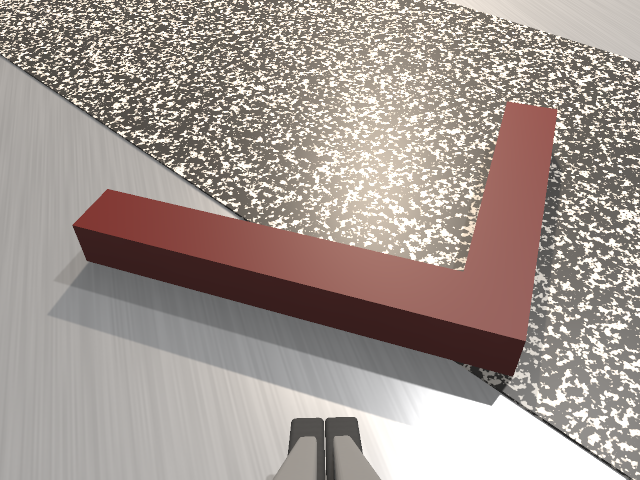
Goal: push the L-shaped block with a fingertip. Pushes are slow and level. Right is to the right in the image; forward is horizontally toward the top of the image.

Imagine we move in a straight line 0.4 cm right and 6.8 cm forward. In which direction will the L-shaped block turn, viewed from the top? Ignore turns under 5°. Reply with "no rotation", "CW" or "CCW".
CW
